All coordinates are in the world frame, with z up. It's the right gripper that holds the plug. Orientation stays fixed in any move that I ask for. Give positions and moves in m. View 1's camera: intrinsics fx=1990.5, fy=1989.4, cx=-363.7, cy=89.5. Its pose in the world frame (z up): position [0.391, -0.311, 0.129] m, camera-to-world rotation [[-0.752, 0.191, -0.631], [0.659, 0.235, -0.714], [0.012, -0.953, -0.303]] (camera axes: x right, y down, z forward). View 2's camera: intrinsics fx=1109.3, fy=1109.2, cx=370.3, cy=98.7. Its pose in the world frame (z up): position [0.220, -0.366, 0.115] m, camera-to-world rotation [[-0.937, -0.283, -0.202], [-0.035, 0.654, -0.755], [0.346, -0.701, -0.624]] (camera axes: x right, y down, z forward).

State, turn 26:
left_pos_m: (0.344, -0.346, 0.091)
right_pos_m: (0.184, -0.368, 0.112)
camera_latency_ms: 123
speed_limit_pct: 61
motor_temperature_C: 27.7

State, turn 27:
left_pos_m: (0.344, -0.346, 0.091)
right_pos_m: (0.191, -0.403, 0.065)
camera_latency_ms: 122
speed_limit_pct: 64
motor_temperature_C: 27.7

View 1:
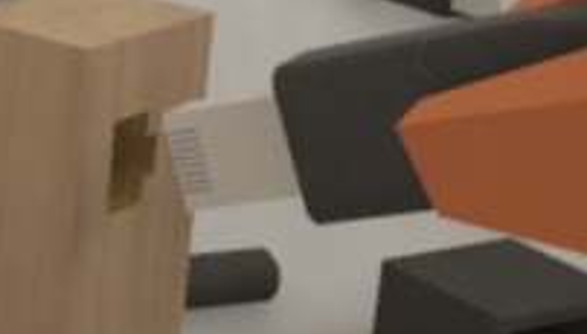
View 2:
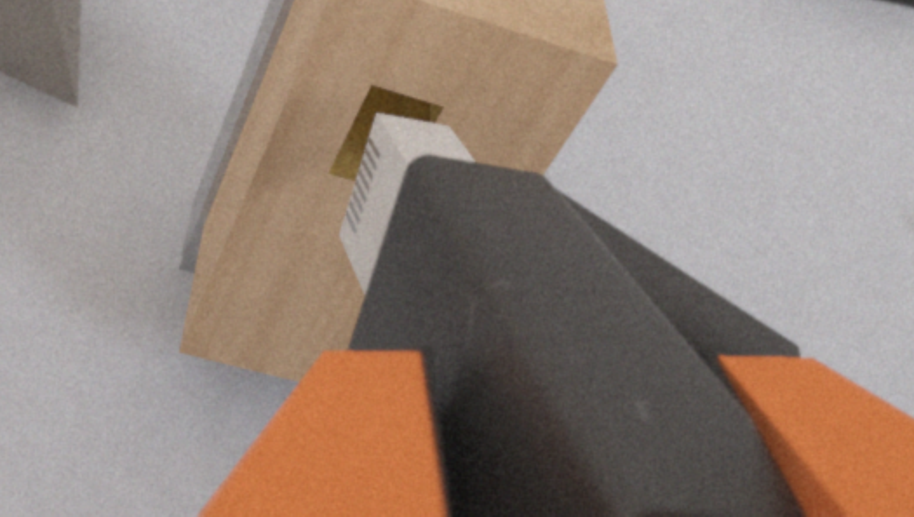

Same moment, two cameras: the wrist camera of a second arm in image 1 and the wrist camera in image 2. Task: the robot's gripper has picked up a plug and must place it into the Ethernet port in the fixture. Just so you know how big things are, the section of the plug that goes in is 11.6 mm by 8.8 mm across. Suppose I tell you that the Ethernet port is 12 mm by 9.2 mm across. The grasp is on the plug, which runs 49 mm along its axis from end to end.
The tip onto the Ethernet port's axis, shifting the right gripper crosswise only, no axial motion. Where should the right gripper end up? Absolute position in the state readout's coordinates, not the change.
(0.191, -0.403, 0.062)
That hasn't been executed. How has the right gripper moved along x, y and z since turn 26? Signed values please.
(0.007, -0.035, -0.047)
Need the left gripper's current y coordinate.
-0.346
